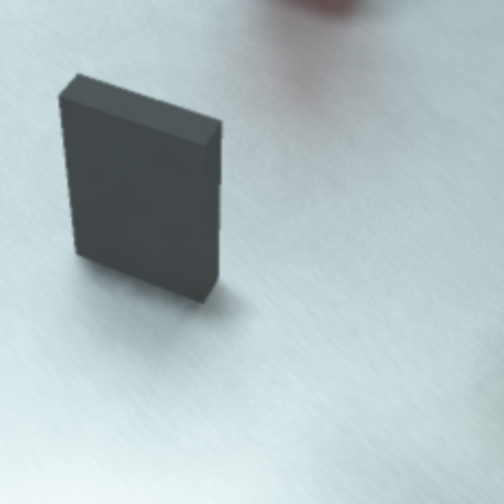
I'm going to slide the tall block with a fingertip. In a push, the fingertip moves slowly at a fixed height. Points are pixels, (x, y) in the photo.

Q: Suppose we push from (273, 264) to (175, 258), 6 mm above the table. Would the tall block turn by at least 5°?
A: Yes
